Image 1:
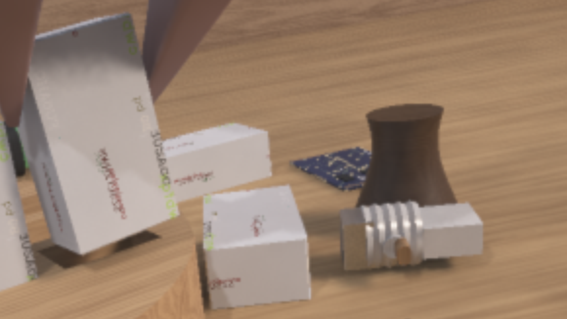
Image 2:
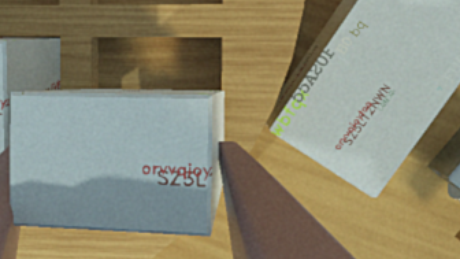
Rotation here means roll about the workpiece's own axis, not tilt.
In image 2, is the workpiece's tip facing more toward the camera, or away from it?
away
